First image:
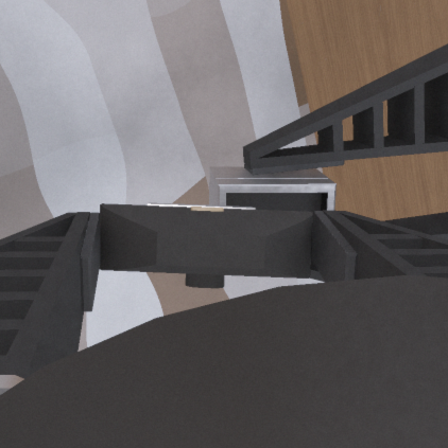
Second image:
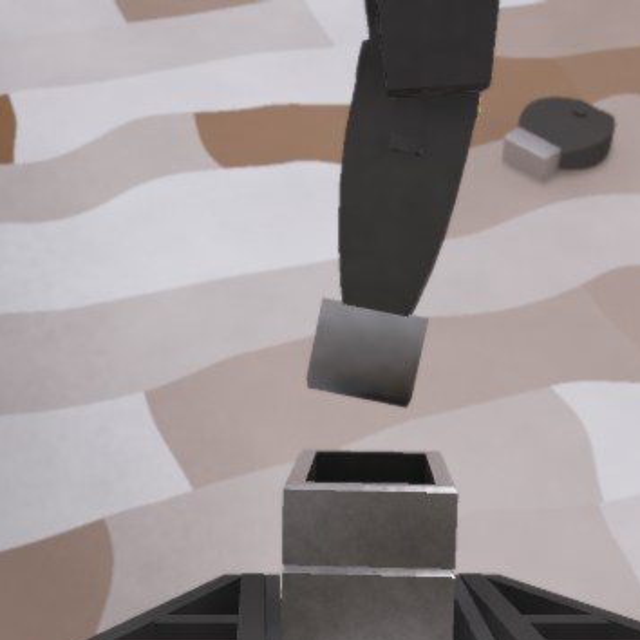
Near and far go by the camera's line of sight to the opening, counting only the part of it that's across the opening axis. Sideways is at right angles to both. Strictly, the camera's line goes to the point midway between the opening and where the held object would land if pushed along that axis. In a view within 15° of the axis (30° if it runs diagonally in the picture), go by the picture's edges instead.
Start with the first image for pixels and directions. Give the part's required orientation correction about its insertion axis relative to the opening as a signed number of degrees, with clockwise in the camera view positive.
-2°
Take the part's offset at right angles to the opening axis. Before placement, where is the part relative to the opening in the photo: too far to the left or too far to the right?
It's too far to the left.
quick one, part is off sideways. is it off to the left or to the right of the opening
to the left
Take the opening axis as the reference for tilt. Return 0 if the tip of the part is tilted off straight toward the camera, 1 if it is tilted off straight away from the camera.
1
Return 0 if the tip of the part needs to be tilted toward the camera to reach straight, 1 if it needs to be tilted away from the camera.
0
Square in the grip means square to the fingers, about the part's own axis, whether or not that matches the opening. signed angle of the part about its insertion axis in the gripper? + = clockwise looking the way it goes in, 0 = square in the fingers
+3°
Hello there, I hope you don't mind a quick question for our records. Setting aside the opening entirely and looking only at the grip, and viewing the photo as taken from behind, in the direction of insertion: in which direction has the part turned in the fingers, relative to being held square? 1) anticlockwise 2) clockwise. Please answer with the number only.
2
